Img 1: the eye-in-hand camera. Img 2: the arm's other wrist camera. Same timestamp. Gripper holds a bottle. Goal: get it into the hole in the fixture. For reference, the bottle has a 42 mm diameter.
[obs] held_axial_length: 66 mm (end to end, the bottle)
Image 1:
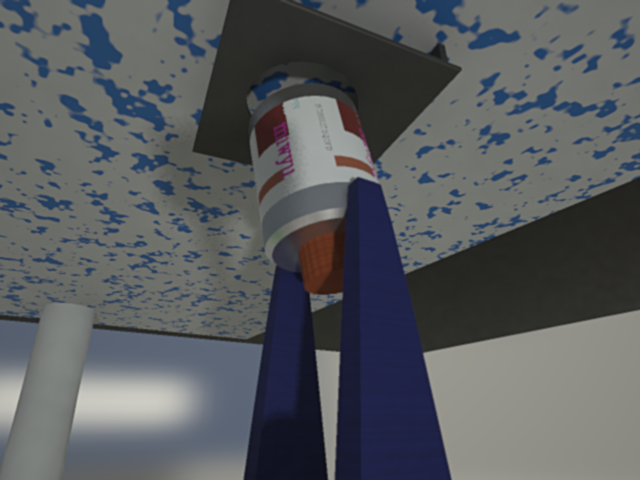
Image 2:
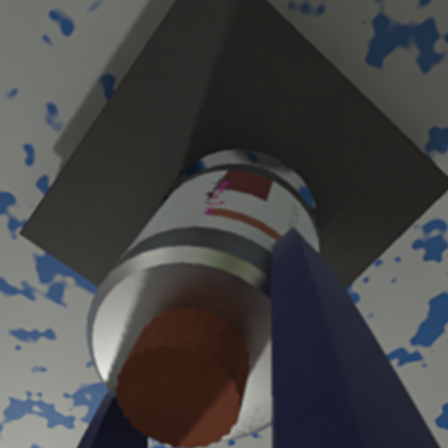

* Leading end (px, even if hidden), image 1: (302, 123)
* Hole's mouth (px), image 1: (302, 106)
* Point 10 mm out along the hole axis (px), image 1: (302, 127)
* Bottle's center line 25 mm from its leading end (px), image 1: (314, 175)
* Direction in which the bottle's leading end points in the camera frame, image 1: [-0.18, -0.87, 0.45]
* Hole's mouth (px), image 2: (237, 231)
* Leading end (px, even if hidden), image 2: (238, 242)
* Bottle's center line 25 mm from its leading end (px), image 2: (221, 285)
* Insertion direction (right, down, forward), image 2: [0.00, -0.51, 0.86]
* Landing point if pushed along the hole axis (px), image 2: (237, 230)
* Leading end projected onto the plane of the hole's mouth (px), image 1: (302, 107)
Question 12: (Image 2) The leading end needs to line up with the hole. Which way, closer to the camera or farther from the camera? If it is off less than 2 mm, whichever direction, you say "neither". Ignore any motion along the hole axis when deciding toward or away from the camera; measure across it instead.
neither
